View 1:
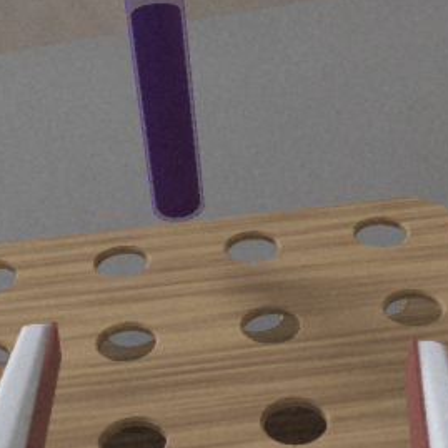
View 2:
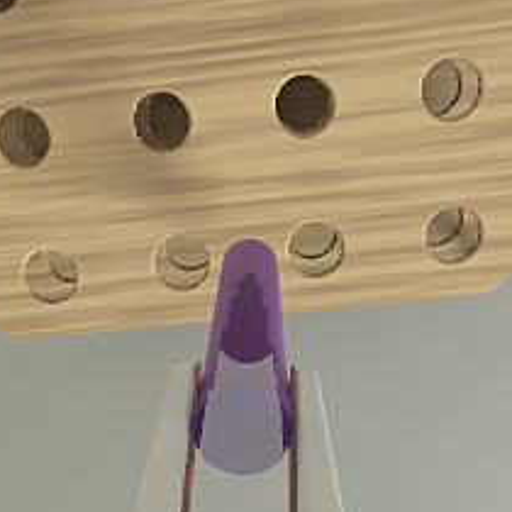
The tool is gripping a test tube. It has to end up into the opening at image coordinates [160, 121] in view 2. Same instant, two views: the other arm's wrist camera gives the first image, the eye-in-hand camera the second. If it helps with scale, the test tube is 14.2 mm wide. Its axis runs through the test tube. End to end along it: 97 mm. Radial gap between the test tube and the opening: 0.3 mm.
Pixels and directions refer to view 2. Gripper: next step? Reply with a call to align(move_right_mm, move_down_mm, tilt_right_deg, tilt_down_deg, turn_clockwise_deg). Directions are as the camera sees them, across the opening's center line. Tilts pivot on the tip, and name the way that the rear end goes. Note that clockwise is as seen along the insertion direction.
align(-23.4, -34.0, -1, -1, 0)
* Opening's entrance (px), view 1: [271, 324]
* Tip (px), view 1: [178, 210]
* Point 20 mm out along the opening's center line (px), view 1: [268, 257]
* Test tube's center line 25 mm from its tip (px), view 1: [168, 124]
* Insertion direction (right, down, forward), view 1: [0.06, 0.77, 0.63]
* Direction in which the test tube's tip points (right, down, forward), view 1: [0.07, 0.79, 0.61]
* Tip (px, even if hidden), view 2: [250, 265]
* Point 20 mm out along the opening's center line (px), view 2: [149, 126]
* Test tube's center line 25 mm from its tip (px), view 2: [248, 292]
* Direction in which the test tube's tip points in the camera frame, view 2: [0.02, -0.39, 0.92]
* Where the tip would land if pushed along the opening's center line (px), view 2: [251, 253]
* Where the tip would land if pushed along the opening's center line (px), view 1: [183, 255]
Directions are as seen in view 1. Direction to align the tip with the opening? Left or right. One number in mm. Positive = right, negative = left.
22.1
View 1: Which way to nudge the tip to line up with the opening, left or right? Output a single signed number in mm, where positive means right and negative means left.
22.1
